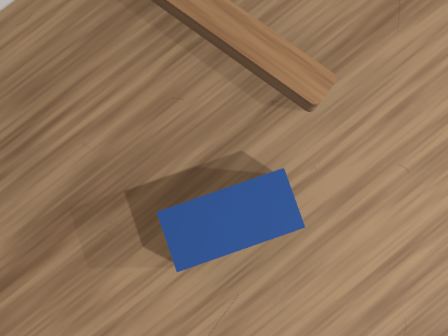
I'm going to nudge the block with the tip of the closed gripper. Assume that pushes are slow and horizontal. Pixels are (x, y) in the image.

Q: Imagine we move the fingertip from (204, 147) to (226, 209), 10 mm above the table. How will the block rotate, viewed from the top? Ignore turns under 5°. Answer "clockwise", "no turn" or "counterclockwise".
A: no turn
